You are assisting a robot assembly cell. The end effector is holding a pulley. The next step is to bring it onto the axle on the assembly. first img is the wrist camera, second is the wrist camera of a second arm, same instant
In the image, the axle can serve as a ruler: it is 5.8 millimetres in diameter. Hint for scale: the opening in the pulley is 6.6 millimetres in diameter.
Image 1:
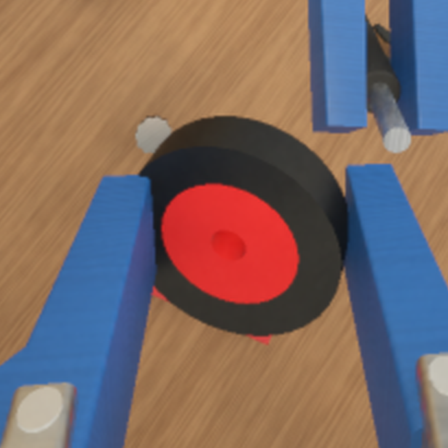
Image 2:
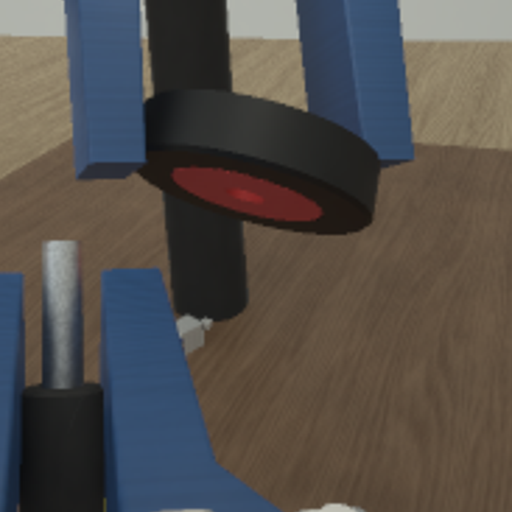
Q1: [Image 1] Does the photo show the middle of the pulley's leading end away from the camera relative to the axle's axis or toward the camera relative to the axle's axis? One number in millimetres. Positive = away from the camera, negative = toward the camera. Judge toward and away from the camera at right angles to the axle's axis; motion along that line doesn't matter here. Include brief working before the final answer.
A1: Image 1: leading end at [246, 206], axle at [397, 140]
Image 2: leading end at [244, 195], axle at [62, 241]
Let g be the gap along the axis, d the offset away from image 1's camera, and s the offset to the right in image 1
s ≈ -32.0 mm
In image 1 it looks 0.7 mm out along the axis: 0.59 g + 0.79 d + 0.16 s = 0.7
In image 2 it looks 6.4 mm out along the axis: 1.0 g - 0.04 d + 0.01 s = 6.4
Solving: g = 6.8 mm, d = 2.3 mm
Answer: 2.3

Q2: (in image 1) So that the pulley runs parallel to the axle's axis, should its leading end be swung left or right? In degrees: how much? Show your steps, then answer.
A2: Leading end at [246, 206]
10 mm back along its center line: [227, 246]
If it were straight, that would be at [246, 244]
The difference has a component of 18.6 px left
At about 5.68 px/mm, that's 18.6 / 5.68 = 3.3 mm
Its rear end leans asin(3.3 / 10) = 19° that way, so its leading end points right
Answer: left, 19°
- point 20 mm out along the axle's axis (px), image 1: [424, 207]
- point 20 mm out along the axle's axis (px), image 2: [62, 106]
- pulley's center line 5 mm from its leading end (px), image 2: [251, 166]
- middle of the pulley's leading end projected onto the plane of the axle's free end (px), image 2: [248, 238]
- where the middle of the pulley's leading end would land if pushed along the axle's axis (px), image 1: [246, 183]

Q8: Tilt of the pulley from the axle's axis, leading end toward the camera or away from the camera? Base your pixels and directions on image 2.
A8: toward
